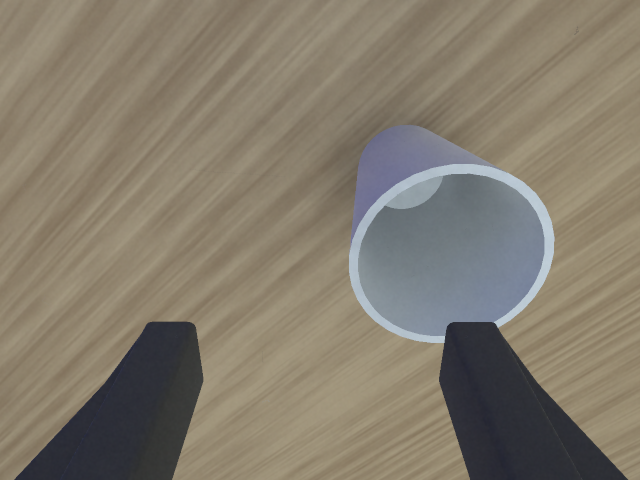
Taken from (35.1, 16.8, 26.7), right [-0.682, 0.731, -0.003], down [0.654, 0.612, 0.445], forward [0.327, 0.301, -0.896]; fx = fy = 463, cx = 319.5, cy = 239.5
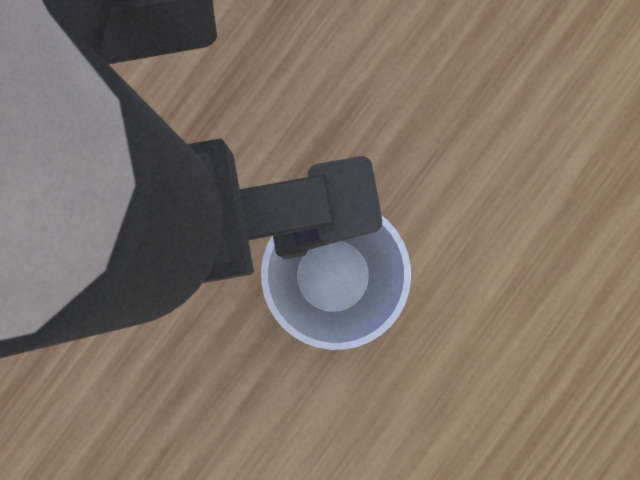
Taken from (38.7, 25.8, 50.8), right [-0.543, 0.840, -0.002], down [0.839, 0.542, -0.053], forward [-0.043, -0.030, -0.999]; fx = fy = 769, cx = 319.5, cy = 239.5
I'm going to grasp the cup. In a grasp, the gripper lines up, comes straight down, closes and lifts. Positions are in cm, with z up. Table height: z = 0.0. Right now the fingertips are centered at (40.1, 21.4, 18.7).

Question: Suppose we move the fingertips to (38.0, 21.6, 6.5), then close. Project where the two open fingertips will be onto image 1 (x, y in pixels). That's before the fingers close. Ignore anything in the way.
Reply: (297, 145) and (417, 145)

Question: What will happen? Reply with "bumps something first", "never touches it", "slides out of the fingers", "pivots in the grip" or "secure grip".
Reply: bumps something first
